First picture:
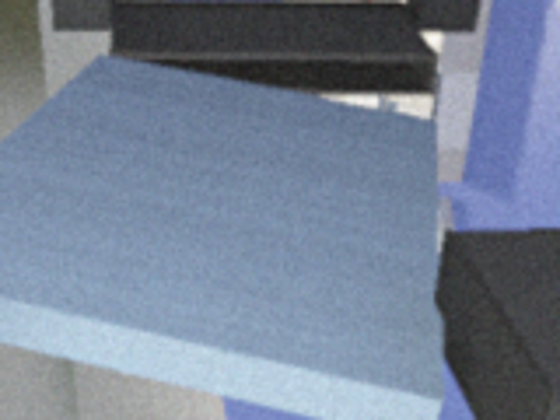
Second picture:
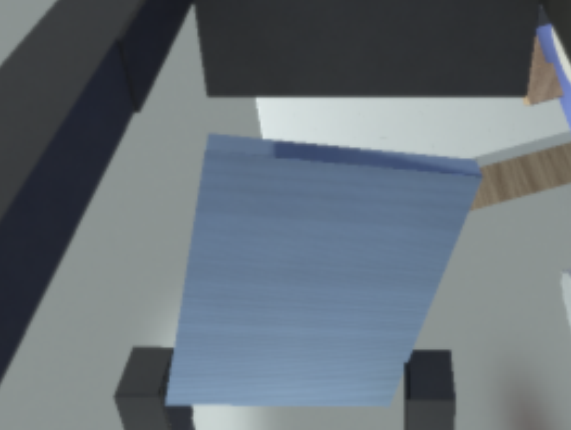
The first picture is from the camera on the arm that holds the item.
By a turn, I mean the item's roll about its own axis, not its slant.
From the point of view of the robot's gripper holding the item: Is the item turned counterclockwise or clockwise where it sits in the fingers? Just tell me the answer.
Clockwise
